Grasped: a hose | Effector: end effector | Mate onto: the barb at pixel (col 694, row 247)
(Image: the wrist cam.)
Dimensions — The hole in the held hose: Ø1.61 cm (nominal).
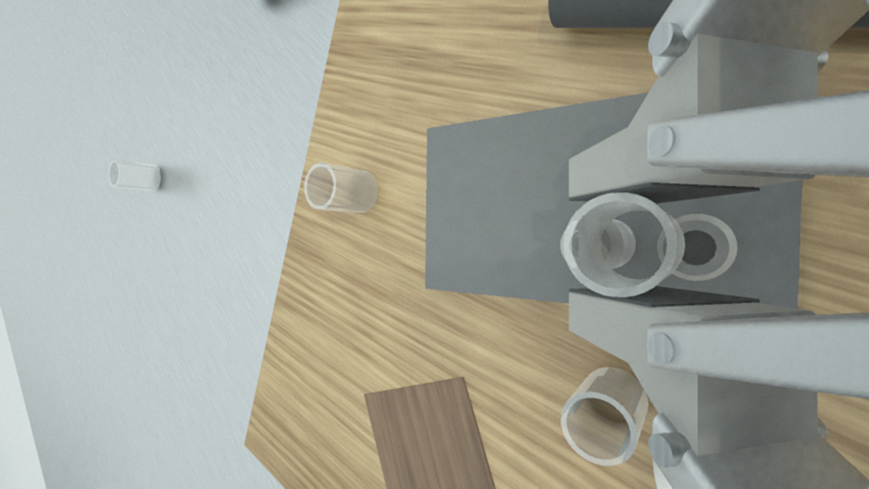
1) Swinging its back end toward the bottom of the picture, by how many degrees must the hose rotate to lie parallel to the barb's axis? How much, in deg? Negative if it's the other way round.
1
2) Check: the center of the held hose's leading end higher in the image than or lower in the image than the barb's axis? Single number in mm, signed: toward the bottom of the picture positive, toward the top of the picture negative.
-0.6
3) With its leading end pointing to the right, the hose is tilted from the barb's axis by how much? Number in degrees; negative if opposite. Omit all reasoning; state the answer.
1
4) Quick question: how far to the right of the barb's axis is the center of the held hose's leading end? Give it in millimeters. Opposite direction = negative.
-11.4
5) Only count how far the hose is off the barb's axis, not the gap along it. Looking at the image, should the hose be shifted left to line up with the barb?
No
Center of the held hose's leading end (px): (636, 244)
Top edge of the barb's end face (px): (695, 220)
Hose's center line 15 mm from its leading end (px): (626, 244)
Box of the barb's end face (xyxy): [663, 220, 729, 275]
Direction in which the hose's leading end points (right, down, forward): [0.57, 0.00, 0.82]
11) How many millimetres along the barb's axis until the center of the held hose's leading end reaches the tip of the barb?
Hard to tell when looking along the axis: about 0 to 6 mm. A look from the side would help.
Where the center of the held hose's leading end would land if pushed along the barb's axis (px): (637, 244)
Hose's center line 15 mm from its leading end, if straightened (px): (627, 245)
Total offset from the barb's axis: 11.4 mm
